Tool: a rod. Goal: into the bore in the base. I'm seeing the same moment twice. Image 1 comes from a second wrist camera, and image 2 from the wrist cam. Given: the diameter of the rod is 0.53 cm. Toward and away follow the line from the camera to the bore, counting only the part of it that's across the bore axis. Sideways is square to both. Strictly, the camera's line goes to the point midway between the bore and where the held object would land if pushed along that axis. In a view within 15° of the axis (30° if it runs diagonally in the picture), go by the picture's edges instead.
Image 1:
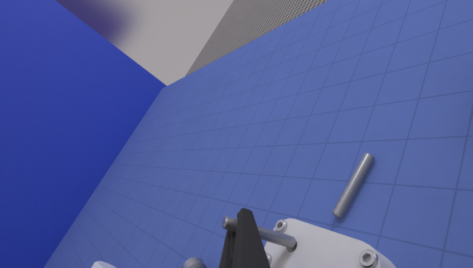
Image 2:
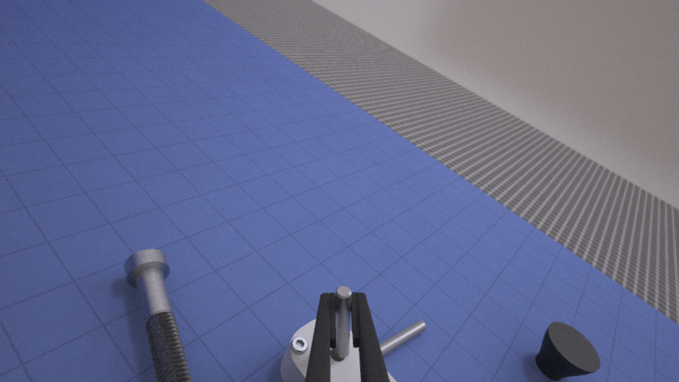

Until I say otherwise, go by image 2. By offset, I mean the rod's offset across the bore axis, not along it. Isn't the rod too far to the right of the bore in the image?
Yes
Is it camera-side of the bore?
No.
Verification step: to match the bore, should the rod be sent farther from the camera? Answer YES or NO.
NO
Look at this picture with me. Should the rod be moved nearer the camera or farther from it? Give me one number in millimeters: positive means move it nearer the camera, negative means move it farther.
+1.2 mm
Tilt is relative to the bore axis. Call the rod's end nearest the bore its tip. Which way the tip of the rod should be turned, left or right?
It should be turned to the left.
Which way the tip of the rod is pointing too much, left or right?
It points too much to the right.
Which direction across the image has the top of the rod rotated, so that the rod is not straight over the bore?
Left
